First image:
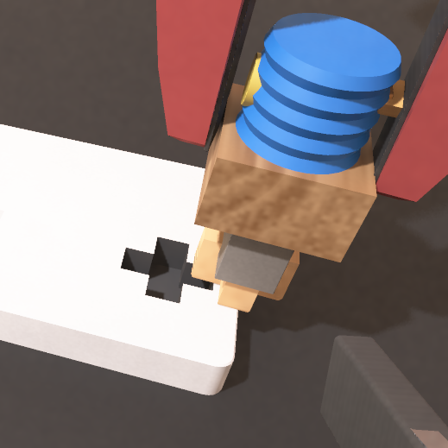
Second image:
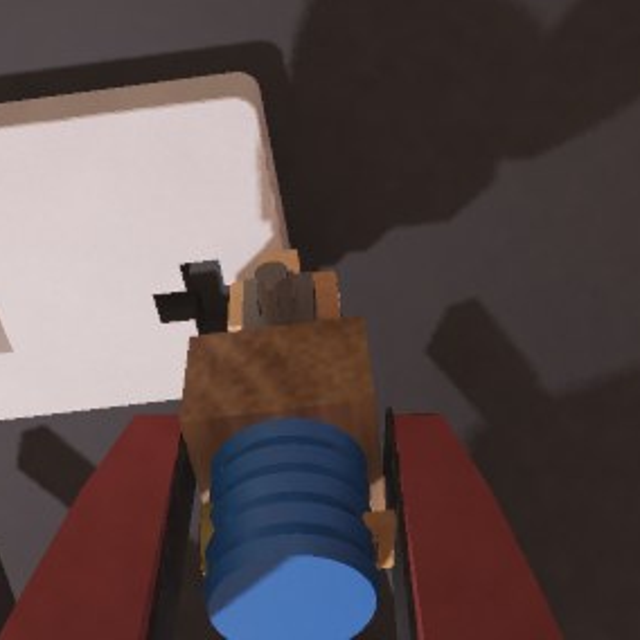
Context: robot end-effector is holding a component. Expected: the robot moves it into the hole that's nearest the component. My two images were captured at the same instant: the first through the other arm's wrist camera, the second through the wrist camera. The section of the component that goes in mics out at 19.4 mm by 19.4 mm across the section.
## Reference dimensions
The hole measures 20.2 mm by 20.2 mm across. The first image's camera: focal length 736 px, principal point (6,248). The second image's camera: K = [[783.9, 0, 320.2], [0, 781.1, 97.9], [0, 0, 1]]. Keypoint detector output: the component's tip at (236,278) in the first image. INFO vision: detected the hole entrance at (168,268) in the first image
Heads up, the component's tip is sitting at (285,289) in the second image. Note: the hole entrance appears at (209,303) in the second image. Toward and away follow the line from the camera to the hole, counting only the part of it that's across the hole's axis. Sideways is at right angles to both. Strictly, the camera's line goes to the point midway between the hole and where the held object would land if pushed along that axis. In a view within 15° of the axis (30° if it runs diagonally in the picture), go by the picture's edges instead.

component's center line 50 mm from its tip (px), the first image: (322,75)
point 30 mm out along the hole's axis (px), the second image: (191,439)
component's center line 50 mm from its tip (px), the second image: (291,557)
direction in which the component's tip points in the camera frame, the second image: [-0.06, -0.49, 0.87]
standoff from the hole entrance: 0.4 mm
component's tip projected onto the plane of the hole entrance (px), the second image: (285,287)
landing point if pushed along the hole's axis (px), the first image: (235,280)
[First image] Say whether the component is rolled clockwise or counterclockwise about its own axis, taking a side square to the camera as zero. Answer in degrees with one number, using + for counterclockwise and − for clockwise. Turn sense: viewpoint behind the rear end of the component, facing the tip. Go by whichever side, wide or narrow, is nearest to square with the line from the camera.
+10.1
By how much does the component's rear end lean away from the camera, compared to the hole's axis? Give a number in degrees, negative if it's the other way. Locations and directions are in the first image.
-1.2
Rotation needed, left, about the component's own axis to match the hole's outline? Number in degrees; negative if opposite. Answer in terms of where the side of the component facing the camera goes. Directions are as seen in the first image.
-1.3
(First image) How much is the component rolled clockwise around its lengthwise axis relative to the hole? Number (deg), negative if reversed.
+1.3
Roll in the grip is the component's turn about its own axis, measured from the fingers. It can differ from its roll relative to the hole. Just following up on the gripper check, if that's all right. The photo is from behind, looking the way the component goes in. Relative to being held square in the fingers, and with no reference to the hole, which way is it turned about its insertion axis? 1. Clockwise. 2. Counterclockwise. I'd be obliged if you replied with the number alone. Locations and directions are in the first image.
2
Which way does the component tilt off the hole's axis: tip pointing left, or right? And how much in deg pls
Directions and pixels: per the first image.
left, 1.4°
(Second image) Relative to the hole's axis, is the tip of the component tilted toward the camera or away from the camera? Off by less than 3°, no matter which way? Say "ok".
ok
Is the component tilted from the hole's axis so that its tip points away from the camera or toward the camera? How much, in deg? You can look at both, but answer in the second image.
toward, 1.1°
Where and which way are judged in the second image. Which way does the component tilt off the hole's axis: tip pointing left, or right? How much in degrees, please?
left, 1.5°
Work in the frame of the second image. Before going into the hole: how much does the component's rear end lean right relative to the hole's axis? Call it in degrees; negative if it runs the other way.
+1.5
